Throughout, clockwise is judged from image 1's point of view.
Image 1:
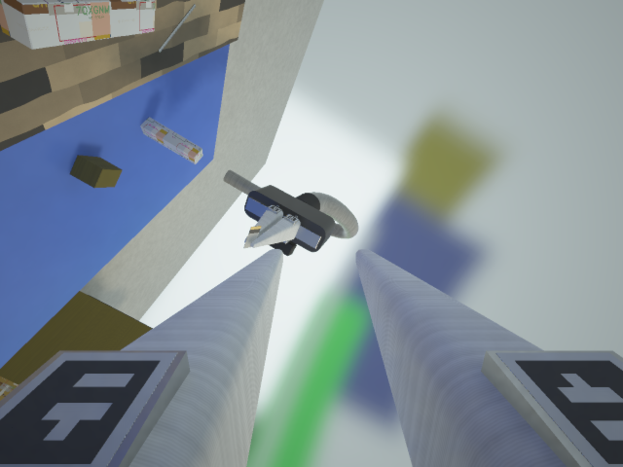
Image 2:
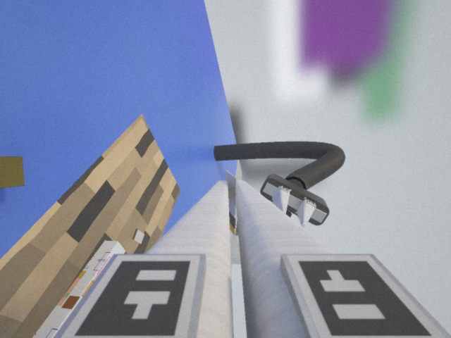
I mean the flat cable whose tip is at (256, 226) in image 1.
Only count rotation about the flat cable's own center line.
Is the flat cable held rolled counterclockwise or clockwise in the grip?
clockwise
